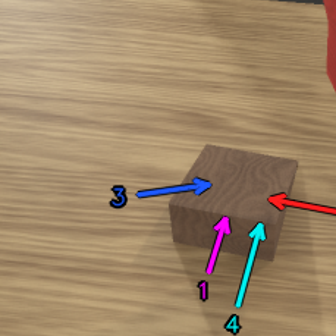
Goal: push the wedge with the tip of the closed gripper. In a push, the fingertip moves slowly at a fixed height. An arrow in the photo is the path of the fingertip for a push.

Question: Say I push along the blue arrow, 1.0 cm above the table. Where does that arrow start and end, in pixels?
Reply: From (138, 194) to (207, 184)

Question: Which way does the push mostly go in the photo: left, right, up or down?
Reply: right

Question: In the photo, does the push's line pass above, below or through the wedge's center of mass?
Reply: Above it

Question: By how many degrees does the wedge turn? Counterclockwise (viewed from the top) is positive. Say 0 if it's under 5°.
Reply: -12
